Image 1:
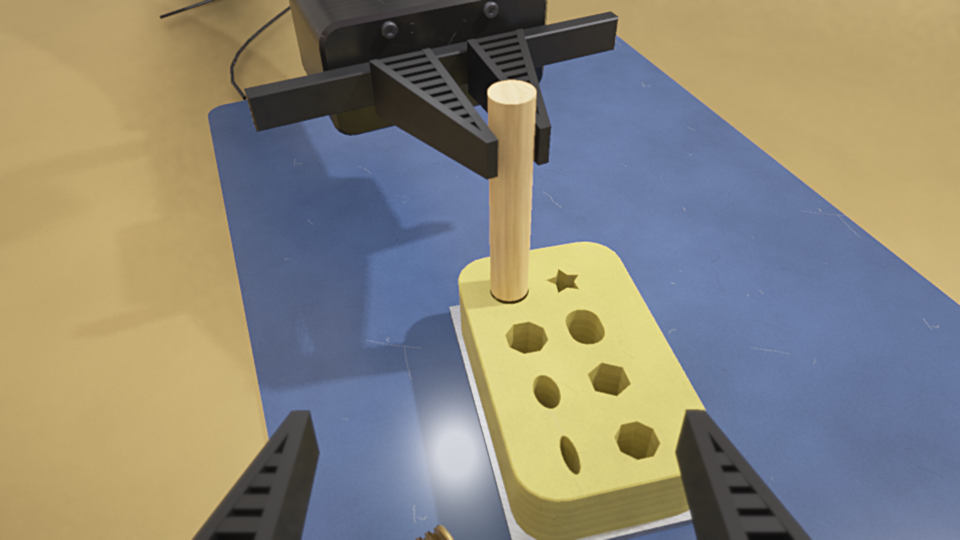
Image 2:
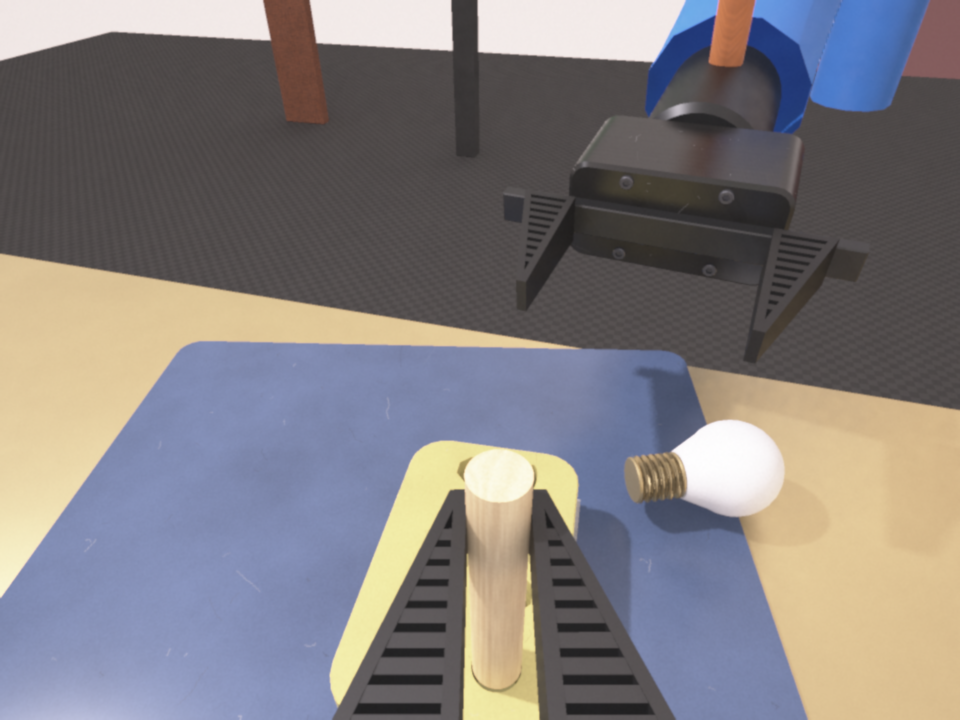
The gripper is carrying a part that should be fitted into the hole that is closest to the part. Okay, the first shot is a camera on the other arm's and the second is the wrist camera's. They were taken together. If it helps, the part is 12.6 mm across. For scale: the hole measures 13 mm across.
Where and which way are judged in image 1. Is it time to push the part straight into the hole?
Yes. It's lined up and straight, so guide it straight in.
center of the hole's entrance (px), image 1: (509, 290)
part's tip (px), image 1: (509, 287)
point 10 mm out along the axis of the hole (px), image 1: (509, 268)
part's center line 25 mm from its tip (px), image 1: (509, 229)
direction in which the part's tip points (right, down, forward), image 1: [0.02, 0.73, 0.68]
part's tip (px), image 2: (496, 663)
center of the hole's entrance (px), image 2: (496, 666)
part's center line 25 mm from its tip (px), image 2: (497, 611)
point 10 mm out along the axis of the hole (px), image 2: (496, 646)
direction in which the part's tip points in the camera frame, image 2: [0.01, 0.78, 0.62]
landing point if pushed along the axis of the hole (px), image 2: (496, 666)
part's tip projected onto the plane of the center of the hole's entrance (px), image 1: (509, 290)
